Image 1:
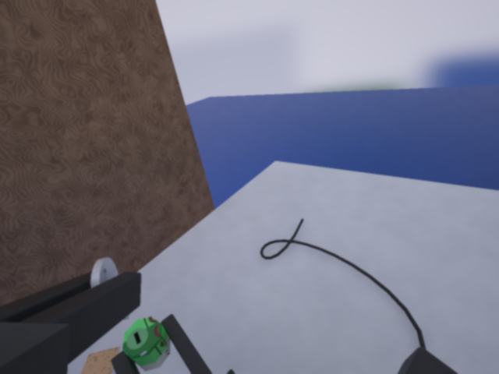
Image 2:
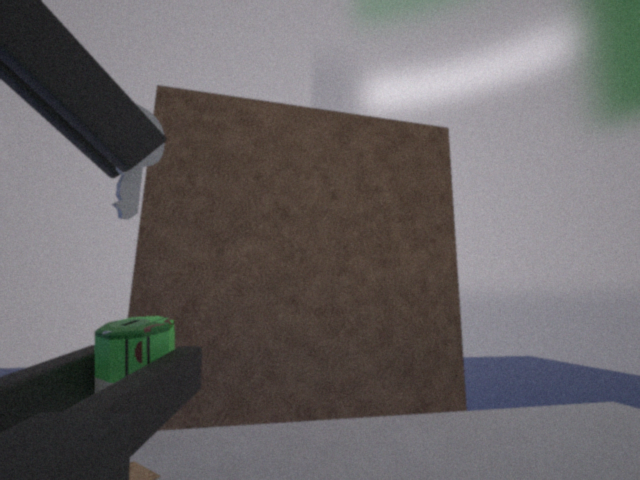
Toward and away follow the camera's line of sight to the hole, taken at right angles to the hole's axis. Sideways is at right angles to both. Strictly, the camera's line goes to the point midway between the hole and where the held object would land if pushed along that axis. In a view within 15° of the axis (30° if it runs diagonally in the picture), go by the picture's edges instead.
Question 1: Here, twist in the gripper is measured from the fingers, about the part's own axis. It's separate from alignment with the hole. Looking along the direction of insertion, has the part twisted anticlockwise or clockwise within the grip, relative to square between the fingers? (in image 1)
anticlockwise
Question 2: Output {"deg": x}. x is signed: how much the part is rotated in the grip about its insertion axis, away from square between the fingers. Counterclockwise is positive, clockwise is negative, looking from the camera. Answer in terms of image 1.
{"deg": 16.7}
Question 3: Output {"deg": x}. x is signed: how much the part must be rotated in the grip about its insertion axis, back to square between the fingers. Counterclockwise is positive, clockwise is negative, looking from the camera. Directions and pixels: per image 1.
{"deg": -16.7}
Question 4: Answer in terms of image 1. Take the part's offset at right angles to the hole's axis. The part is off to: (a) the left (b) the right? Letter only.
b
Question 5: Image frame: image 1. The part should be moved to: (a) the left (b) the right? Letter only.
a
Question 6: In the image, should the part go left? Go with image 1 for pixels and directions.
Yes
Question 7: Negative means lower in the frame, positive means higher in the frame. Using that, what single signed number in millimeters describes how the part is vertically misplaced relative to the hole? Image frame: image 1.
-4.5 mm
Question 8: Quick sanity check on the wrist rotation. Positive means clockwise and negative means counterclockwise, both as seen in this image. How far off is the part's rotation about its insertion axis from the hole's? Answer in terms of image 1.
21.3°
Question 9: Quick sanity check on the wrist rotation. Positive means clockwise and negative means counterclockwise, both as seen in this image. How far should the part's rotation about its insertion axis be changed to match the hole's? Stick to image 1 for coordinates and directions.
-21.3°
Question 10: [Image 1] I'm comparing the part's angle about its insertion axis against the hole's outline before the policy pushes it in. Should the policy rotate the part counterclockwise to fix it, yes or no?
Yes.
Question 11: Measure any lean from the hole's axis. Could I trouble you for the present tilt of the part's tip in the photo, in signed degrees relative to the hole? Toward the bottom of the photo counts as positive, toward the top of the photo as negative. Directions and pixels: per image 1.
+6.4°
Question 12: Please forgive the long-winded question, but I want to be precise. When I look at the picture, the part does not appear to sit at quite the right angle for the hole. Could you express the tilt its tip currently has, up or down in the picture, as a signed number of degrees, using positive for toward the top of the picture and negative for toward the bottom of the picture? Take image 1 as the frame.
-6.4°
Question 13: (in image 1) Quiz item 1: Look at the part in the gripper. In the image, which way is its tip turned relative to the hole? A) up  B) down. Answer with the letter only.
B
